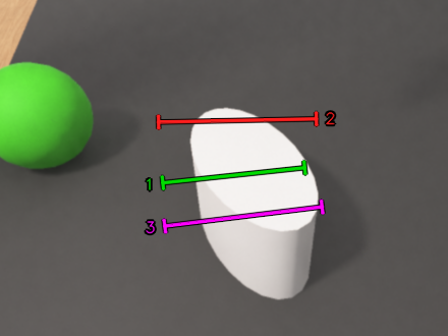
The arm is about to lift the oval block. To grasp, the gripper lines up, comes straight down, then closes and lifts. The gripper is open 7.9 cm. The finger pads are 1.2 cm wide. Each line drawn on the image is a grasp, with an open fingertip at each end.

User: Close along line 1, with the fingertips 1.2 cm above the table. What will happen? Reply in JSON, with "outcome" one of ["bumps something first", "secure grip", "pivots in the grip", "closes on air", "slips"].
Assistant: {"outcome": "secure grip"}
